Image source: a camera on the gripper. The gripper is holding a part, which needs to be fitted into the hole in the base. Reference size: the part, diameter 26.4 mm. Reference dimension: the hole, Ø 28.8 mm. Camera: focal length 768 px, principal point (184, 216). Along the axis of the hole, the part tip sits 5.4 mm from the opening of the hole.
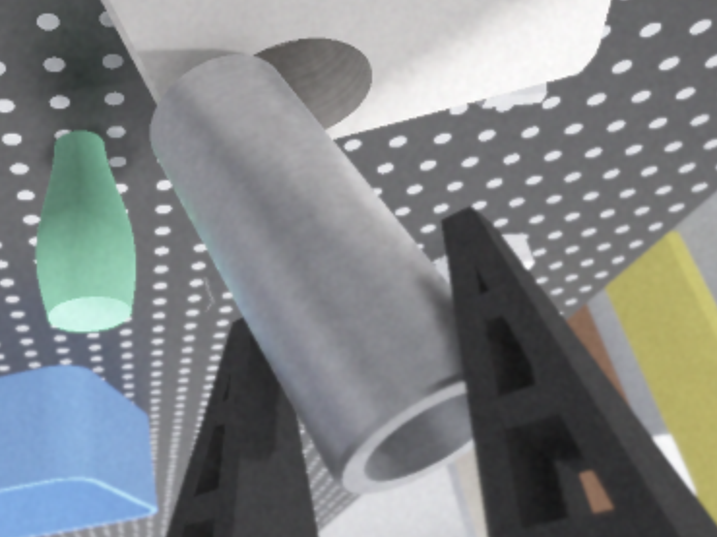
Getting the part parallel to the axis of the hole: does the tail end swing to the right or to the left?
Left

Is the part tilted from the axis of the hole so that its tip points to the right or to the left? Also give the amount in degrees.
16.9° left

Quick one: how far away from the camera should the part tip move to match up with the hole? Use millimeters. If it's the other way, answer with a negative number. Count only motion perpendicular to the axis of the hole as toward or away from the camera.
5

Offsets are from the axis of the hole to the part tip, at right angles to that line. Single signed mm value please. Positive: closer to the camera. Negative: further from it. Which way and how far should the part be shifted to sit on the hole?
-5

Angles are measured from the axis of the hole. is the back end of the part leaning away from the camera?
no
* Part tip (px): (219, 118)
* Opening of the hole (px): (295, 93)
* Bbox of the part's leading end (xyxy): [149, 54, 285, 175]
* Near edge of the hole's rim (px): (287, 41)
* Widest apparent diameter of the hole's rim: 158 px
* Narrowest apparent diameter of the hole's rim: 96 px
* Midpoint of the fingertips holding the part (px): (352, 279)
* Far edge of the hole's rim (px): (301, 137)
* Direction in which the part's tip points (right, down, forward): [-0.36, -0.67, 0.65]
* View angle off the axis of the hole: 52.0°
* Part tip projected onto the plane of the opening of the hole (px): (215, 95)
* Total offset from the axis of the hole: 15 mm
